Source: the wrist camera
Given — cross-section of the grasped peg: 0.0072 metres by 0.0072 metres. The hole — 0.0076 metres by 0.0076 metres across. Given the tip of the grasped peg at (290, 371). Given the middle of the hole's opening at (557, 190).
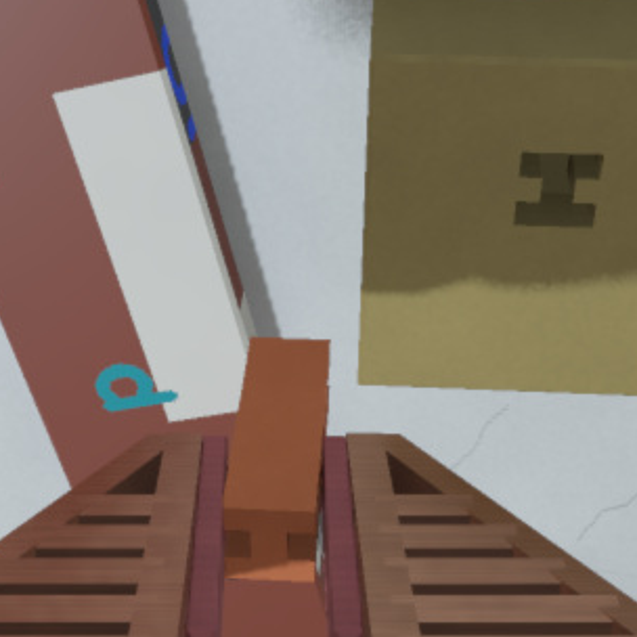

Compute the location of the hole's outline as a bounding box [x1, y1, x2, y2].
[514, 152, 602, 227]

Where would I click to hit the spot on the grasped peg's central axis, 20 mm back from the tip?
(273, 510)

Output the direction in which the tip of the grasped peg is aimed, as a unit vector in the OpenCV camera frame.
[0.08, -0.63, 0.77]

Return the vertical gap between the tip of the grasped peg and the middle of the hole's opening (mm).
16 mm

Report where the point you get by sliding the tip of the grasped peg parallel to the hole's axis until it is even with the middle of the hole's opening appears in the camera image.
(301, 282)

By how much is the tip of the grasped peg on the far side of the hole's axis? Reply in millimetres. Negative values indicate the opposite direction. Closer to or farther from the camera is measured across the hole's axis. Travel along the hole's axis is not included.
9

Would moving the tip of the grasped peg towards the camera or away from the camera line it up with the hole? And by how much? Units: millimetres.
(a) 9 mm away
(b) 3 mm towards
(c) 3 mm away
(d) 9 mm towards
d

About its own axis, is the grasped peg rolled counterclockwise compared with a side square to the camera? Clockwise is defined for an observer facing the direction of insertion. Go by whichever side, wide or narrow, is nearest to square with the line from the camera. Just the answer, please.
Yes

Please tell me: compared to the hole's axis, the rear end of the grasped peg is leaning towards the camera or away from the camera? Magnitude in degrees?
0°

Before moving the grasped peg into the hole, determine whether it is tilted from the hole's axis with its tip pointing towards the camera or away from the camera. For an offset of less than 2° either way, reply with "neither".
neither

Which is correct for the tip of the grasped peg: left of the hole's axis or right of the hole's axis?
Left

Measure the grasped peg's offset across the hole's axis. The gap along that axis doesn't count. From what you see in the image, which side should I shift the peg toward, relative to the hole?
The right

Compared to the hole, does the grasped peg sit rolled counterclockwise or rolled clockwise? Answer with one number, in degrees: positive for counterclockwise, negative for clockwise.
0

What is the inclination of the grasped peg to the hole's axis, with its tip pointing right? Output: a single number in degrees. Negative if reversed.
0

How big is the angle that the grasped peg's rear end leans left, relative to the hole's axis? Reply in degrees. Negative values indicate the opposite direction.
0
